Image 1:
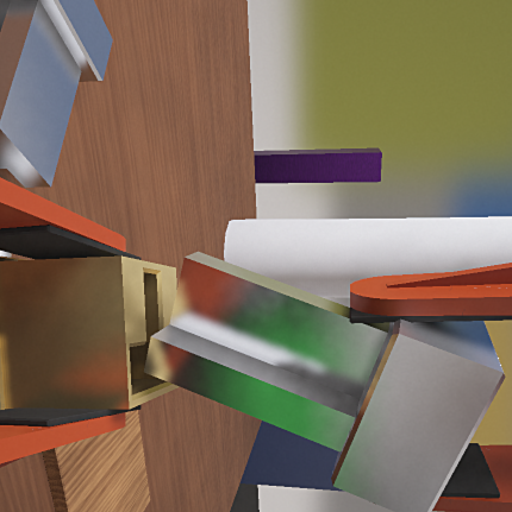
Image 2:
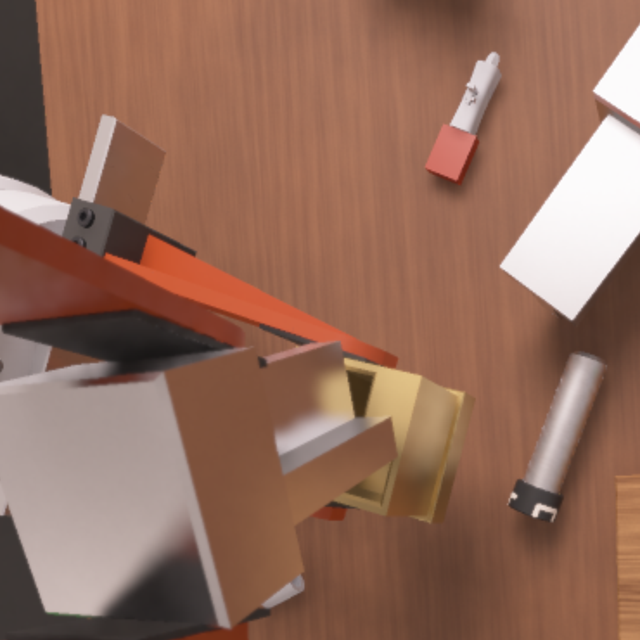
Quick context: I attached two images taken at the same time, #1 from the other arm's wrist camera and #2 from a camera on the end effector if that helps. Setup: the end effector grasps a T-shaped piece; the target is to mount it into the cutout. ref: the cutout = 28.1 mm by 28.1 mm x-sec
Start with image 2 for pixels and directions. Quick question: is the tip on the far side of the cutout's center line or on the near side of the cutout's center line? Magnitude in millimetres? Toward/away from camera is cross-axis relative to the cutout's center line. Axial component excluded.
0.3 mm to the near side
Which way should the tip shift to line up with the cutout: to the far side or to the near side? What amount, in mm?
0.3 mm to the far side
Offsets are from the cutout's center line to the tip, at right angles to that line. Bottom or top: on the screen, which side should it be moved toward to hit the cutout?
bottom
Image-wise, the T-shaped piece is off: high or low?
High
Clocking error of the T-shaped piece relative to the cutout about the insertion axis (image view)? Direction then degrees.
CCW 16 deg
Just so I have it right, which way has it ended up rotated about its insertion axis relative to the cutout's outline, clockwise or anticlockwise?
Anticlockwise
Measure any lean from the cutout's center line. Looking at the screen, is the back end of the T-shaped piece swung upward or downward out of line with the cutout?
downward
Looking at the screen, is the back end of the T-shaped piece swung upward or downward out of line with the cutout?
downward
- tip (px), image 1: [179, 305]
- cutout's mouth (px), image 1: [155, 330]
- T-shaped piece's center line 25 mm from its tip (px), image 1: [274, 342]
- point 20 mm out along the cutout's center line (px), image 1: [234, 328]
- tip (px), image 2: [336, 401]
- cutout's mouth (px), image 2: [339, 429]
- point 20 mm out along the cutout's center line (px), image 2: [298, 419]
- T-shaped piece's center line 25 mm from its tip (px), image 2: [272, 429]
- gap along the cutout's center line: 6.3 mm
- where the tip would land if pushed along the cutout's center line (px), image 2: [348, 405]
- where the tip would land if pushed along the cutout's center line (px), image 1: [155, 306]
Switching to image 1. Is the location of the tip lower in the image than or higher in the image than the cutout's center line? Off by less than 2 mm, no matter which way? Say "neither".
higher
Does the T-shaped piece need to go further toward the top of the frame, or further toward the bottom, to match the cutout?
Further toward the bottom
